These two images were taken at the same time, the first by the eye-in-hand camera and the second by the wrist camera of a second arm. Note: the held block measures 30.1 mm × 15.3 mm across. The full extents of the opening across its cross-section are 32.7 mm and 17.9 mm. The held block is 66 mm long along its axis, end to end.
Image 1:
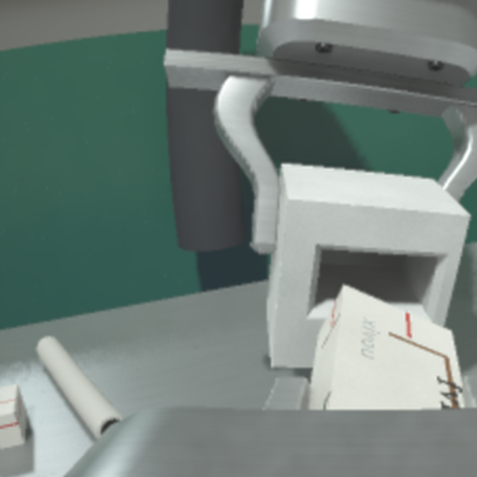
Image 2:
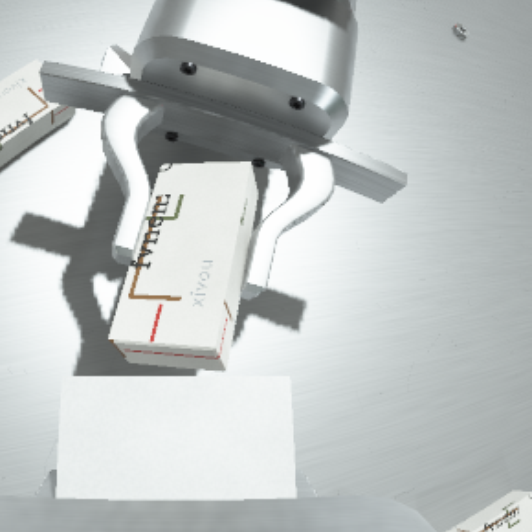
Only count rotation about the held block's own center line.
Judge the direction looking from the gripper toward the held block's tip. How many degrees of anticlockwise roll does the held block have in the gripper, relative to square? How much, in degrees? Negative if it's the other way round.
-27
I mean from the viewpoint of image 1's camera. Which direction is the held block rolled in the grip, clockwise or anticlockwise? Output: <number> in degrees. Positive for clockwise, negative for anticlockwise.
27
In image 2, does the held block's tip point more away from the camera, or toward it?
toward
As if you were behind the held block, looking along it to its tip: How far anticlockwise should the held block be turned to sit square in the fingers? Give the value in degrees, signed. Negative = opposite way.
27
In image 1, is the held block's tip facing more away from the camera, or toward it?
away
